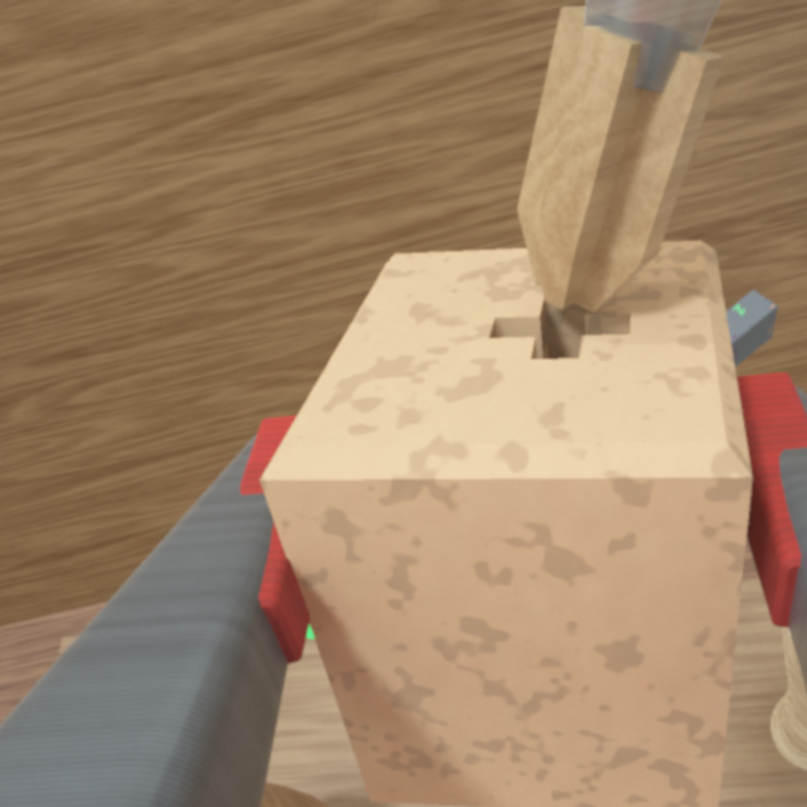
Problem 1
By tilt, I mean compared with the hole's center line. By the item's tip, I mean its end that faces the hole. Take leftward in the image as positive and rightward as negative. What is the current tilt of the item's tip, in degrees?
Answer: 18°
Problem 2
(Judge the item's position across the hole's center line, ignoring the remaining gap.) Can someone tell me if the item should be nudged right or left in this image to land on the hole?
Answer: It should be nudged left.
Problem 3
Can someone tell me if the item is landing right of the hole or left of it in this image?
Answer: It's landing right of it.
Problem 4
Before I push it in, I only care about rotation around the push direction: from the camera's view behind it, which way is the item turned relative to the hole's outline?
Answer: Clockwise
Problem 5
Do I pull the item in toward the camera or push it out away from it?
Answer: Pull it in toward the camera, 2.5 mm.
